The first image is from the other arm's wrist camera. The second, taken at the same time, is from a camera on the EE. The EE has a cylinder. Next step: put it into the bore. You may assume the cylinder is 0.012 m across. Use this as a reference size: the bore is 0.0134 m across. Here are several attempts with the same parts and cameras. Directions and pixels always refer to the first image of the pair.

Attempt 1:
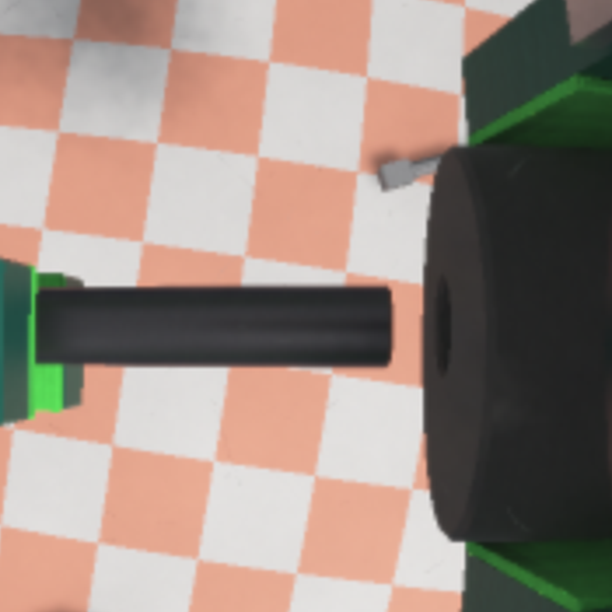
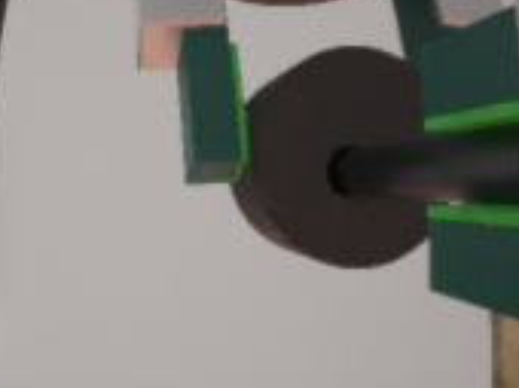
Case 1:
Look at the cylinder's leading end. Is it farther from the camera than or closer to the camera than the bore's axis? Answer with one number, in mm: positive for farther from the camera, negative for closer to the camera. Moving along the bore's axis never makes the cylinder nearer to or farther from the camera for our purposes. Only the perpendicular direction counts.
0.0
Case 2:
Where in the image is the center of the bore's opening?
(442, 326)

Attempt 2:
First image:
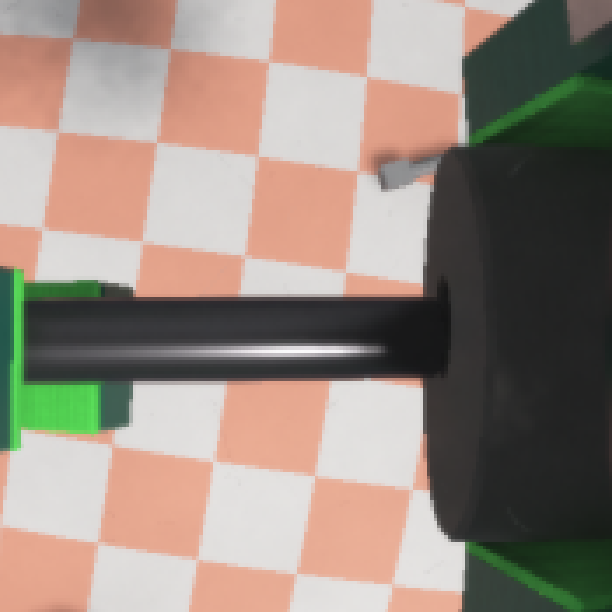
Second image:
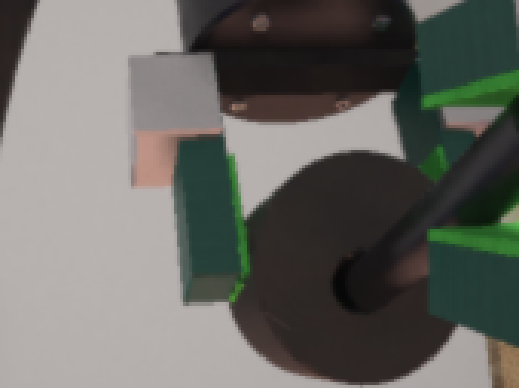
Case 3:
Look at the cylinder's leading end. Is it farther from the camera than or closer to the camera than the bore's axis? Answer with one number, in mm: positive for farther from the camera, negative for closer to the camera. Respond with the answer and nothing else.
0.9
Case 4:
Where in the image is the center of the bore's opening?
(442, 326)

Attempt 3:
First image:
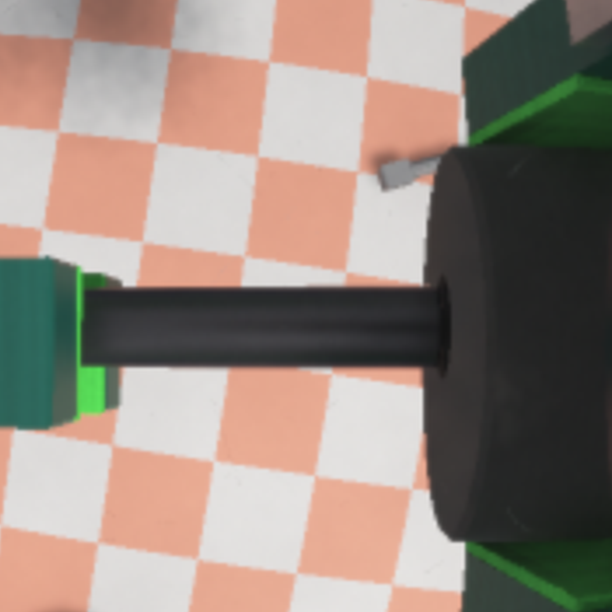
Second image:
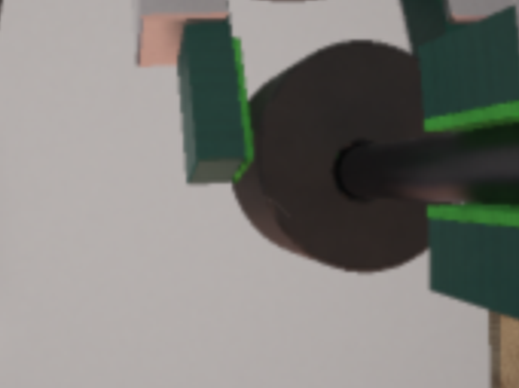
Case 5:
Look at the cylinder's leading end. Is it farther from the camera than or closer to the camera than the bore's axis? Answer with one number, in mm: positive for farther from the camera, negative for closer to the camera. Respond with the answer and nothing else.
0.0
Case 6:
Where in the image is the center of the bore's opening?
(442, 326)
